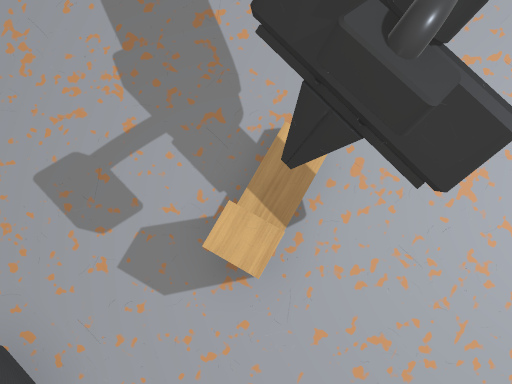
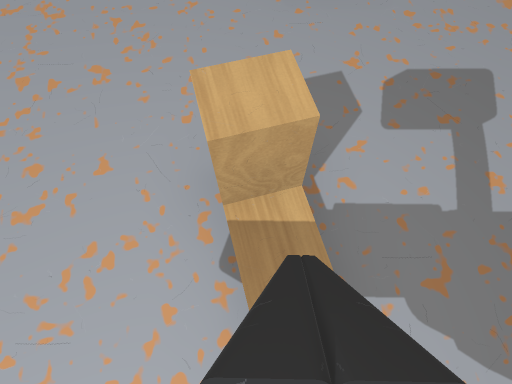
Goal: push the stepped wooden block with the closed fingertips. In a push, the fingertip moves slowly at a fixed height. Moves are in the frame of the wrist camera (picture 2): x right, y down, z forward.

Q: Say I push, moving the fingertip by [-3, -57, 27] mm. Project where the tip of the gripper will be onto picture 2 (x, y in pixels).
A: [283, 115]

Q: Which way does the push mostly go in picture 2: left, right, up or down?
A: up

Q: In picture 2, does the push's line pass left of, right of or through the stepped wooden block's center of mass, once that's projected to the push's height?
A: Right of it

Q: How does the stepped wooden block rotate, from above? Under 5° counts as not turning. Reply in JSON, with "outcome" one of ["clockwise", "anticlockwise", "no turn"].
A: {"outcome": "anticlockwise"}
